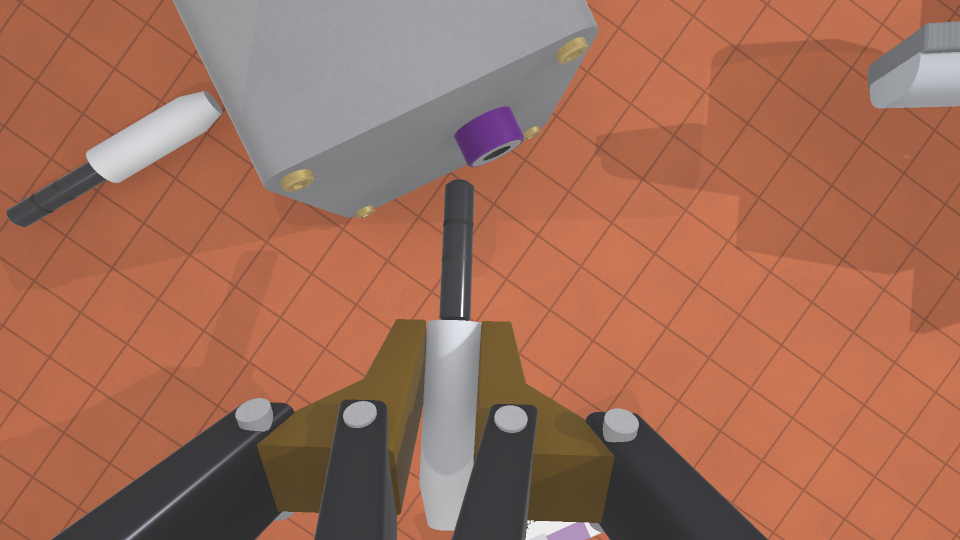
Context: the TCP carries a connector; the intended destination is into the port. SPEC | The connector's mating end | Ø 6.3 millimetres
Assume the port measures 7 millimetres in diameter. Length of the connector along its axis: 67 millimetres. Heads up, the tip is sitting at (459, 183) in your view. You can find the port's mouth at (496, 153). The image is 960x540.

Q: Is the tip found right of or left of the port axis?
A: Left

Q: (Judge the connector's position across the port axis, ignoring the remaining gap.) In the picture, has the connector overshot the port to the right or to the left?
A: It has overshot to the left.

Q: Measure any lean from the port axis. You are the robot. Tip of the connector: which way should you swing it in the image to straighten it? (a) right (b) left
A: b

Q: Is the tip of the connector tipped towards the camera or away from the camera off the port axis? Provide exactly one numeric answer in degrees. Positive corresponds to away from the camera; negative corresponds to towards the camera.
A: 18

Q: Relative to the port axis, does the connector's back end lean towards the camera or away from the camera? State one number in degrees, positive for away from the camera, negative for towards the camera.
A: -18

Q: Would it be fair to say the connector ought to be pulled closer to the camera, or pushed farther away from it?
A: pushed

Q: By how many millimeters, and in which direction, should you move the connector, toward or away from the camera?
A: 6 mm away from the camera

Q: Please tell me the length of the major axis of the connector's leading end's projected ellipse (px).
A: 21 px

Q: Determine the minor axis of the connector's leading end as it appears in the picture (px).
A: 8 px

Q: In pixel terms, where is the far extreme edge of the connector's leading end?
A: (461, 187)

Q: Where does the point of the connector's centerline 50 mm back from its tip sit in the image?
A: (450, 427)

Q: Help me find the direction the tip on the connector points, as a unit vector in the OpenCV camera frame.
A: [0.03, -0.98, 0.21]

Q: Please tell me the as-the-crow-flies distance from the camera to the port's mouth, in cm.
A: 10.7 cm
